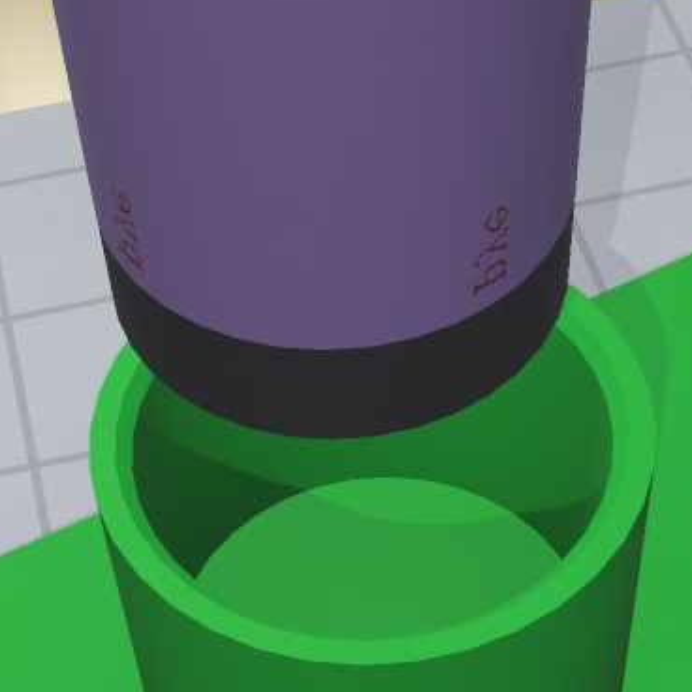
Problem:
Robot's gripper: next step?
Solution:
It's lined up and straight, so guide it straight in.
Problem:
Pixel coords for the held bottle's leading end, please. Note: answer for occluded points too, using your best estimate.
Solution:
[340, 273]
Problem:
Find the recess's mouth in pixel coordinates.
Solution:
[370, 427]
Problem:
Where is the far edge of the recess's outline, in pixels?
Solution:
[359, 253]
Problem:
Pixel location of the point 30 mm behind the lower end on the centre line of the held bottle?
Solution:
[328, 77]
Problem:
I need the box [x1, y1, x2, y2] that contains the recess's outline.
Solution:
[130, 254, 613, 625]
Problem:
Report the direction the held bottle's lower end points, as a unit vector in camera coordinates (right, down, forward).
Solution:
[0.04, 0.54, 0.84]
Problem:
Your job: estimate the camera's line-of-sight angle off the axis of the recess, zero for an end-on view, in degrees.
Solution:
40 deg
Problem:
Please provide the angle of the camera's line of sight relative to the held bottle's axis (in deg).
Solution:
44 deg
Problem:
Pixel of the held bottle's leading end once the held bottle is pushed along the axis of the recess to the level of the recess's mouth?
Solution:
[350, 424]
